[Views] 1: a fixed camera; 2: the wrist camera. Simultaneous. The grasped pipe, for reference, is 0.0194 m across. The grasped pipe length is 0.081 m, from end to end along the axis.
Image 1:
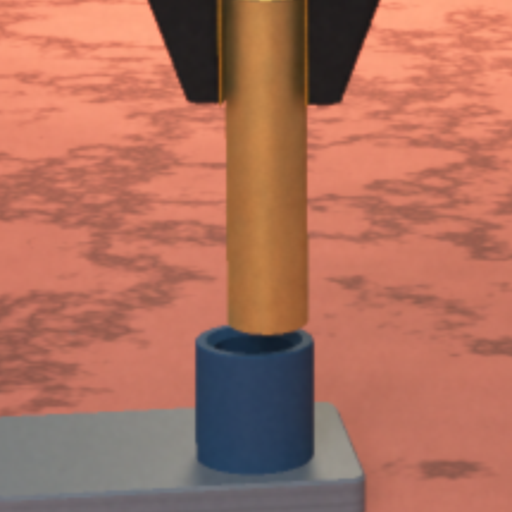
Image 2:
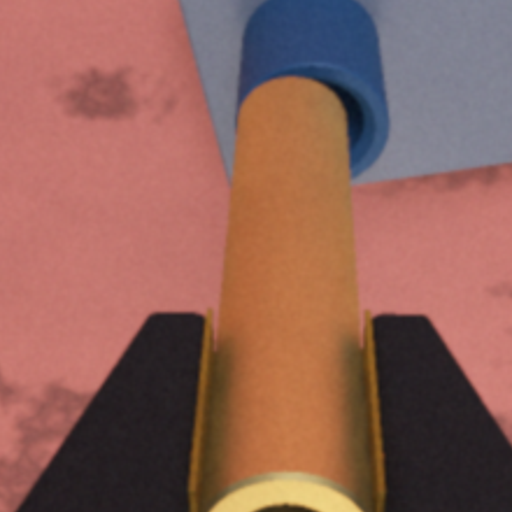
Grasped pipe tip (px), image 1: [267, 320]
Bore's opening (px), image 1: [254, 339]
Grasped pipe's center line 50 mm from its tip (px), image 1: [266, 118]
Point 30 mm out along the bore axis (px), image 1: [253, 218]
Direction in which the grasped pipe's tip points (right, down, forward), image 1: [-0.01, 0.97, 0.24]
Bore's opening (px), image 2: [312, 129]
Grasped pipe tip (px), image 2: [292, 124]
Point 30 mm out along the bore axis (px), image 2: [314, 241]
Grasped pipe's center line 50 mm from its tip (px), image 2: [289, 329]
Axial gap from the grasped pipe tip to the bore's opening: 6.4 mm
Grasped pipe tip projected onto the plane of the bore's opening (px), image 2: [292, 103]
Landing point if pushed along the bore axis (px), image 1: [267, 346]
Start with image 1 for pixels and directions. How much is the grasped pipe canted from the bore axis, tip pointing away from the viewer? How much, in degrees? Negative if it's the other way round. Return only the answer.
2.9
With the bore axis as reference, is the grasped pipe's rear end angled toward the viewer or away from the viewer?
Toward
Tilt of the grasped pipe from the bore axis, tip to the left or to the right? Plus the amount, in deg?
0.0°
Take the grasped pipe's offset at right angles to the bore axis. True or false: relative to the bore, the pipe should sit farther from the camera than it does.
True
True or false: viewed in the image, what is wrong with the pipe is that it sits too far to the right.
True
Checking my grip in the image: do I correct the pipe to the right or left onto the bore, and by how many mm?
Left, 3.3 mm
